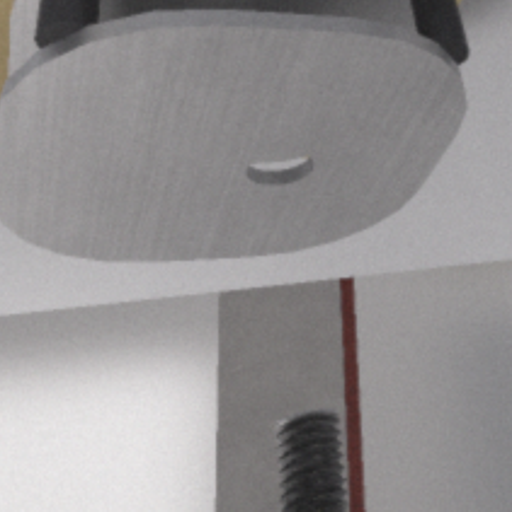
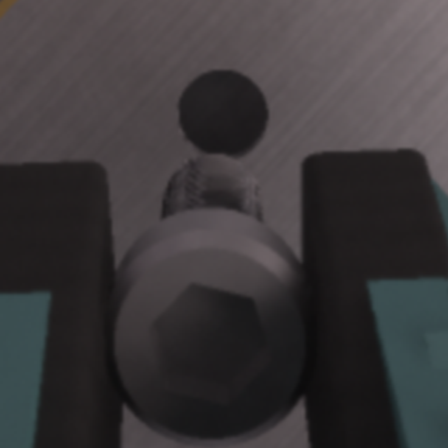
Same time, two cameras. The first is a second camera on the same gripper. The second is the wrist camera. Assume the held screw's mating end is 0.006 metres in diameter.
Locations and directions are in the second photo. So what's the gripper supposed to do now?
Move the held screw 0.7 mm right. Then slide it straight in.
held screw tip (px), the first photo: (307, 418)
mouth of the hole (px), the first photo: (280, 168)
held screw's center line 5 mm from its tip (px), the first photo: (312, 479)
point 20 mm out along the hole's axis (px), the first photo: (295, 354)
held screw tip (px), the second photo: (212, 200)
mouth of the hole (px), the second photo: (222, 115)
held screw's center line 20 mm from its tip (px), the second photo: (210, 316)
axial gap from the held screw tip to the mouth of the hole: 25.9 mm
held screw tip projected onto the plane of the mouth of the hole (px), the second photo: (213, 117)
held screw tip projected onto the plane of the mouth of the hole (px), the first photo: (285, 166)

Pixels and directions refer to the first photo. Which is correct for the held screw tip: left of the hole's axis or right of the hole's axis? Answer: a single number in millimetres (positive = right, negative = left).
+0.6
